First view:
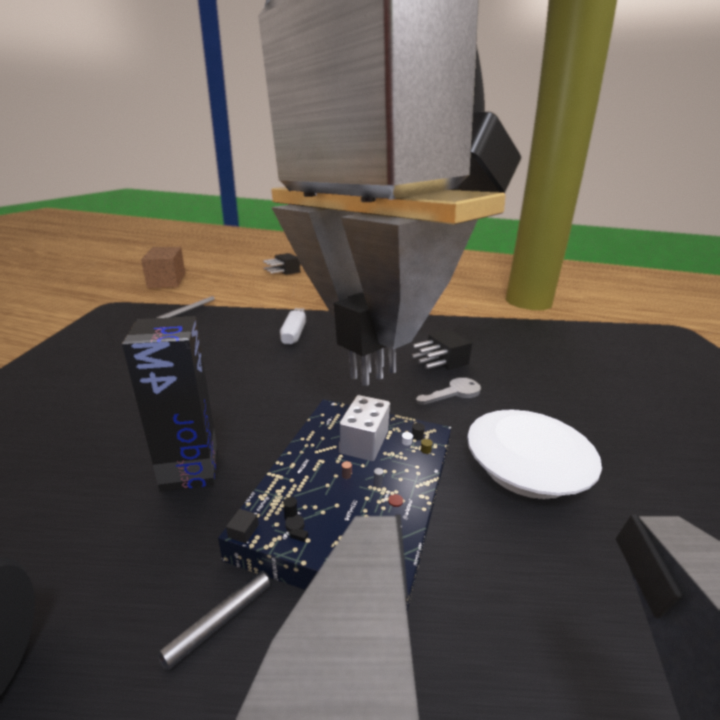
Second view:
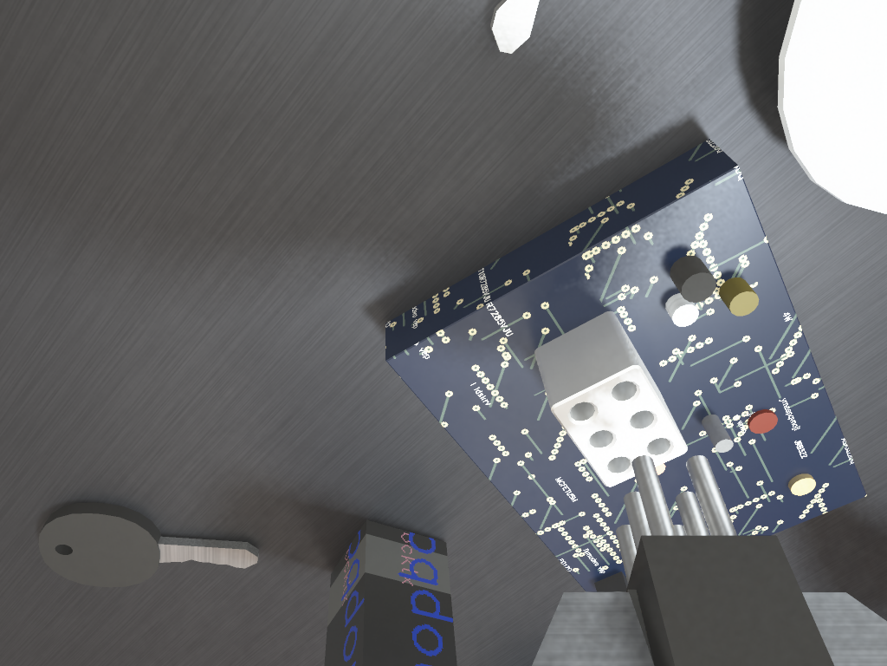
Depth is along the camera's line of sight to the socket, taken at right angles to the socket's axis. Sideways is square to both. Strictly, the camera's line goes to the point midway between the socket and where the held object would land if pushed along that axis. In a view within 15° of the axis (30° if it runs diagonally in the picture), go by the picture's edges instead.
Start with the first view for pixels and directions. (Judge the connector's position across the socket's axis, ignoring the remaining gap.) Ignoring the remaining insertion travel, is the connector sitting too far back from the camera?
Yes.
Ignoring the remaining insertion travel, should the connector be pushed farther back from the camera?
No.
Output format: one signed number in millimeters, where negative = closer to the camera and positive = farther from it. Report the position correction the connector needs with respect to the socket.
-2.2
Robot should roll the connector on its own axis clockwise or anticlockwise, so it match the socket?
anticlockwise
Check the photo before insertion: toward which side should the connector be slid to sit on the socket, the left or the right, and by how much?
The left, 2.7 mm
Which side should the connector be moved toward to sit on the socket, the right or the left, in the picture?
left
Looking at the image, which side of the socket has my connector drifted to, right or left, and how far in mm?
Right, 2.7 mm
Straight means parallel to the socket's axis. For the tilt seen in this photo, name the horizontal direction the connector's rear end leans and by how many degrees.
Left, 5°
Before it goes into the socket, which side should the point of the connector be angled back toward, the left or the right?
It should be angled back toward the left.
